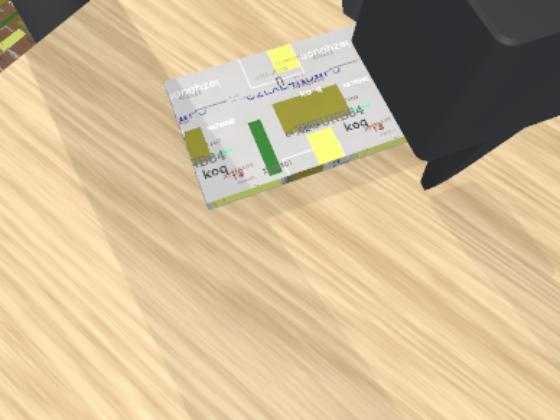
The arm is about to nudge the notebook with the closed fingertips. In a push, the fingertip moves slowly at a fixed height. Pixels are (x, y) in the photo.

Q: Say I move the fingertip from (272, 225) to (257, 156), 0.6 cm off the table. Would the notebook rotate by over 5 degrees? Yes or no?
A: Yes
